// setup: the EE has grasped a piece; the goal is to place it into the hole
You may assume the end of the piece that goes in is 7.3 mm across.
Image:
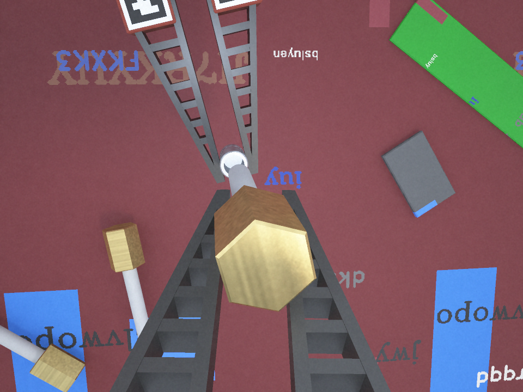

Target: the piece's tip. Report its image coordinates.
(239, 174)
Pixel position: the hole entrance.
(234, 165)
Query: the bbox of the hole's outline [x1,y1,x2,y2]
[223, 155, 244, 175]
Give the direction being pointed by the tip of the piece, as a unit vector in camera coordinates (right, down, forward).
[-0.13, -0.29, 0.95]
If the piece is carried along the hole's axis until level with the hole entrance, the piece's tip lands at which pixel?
(237, 167)
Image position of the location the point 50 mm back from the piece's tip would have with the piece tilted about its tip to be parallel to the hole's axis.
(251, 221)
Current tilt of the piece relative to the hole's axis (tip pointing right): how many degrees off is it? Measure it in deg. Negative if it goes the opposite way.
-1.1
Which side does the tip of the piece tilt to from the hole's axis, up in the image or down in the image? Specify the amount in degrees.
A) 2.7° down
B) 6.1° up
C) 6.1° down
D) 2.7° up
D
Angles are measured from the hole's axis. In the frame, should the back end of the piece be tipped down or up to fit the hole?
up
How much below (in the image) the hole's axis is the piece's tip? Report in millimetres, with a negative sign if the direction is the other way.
1.0
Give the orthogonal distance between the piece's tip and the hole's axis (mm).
1.6 mm
